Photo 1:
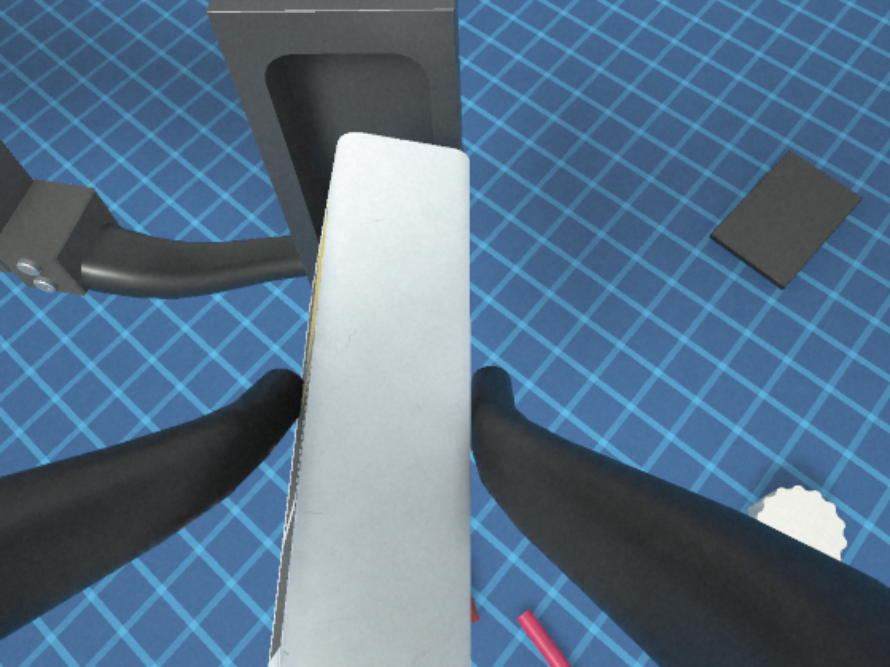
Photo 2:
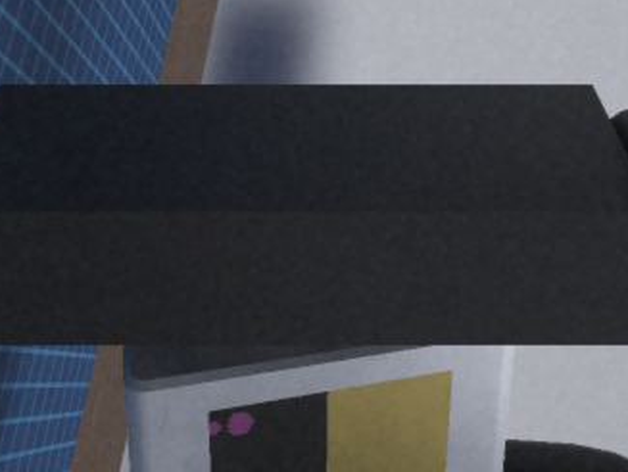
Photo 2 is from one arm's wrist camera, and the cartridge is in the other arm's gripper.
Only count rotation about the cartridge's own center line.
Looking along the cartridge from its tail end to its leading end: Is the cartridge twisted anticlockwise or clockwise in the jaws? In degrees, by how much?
Clockwise, 16°
